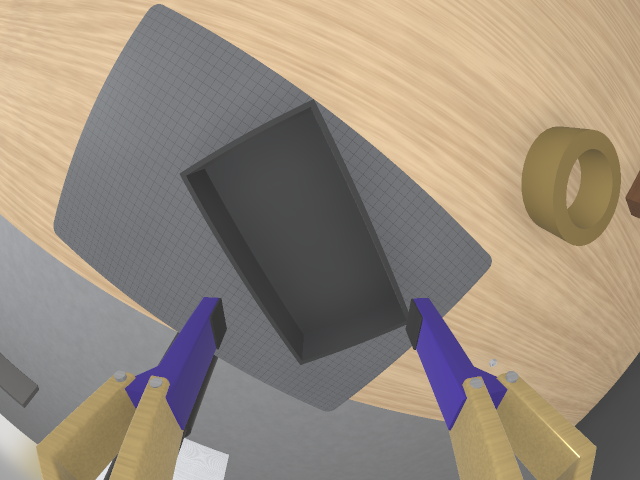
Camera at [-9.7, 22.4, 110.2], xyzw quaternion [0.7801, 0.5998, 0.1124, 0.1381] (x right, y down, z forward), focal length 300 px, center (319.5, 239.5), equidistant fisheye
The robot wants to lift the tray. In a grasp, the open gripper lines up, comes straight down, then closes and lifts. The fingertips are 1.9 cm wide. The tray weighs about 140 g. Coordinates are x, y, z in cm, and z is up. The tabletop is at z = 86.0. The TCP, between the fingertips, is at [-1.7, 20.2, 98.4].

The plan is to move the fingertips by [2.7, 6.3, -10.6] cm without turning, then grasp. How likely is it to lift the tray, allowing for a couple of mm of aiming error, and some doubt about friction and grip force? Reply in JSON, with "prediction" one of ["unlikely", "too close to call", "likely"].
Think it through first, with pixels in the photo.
Open fingertips: [344, 249] and [447, 249]
Their height above the table: 1.9 cm
Way in: clear.
The fingers overlap it by 2.3 cm from their tips.
Width at the pads: 1.3 cm
Once gripped, the pads press on it head-on.
Weight: about 140 g
Center of mass: [306, 241], 6.0 cm horizontally from the middle of where it's gripped
The pads can hold that.
Answer: {"prediction": "likely"}
